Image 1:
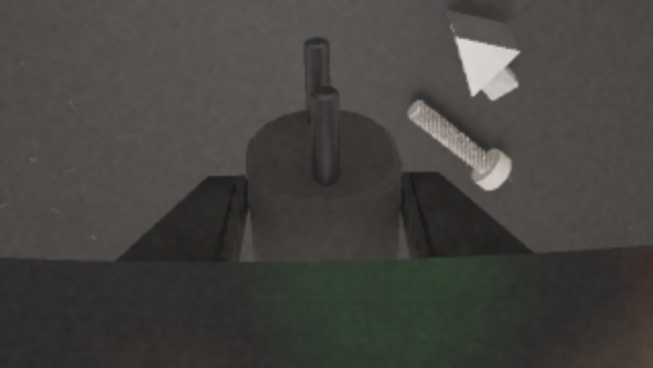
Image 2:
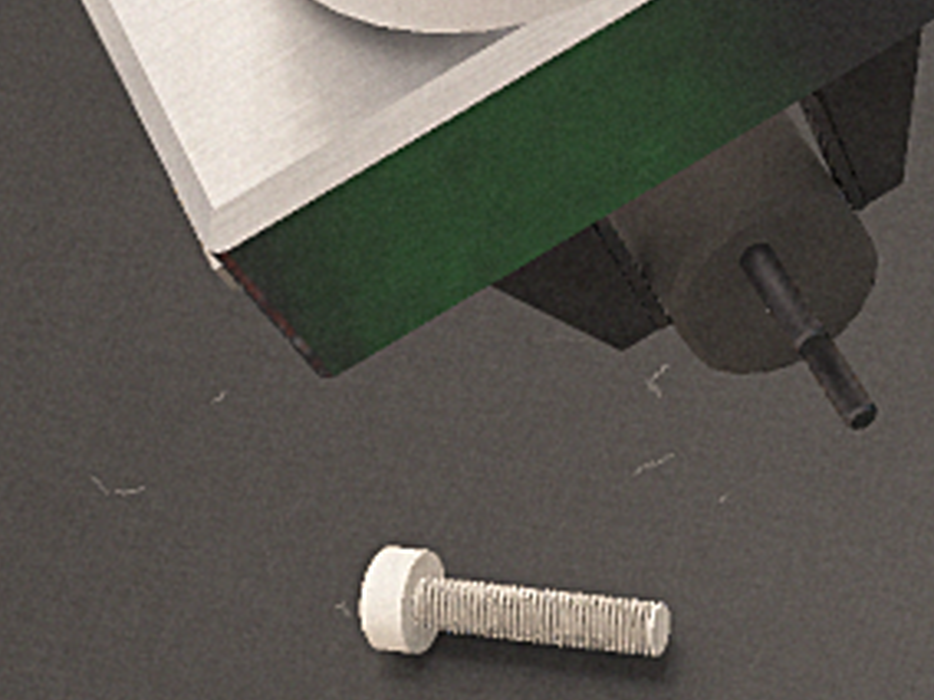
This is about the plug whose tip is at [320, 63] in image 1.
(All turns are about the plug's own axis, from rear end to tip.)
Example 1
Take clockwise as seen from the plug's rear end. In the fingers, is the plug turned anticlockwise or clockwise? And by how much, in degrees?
3.4° clockwise
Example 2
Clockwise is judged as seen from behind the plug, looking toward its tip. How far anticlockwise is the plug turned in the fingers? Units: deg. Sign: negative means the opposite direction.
-3.4
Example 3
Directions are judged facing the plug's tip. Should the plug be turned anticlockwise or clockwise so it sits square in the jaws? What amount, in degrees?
3.4° clockwise
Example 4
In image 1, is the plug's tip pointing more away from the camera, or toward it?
Toward
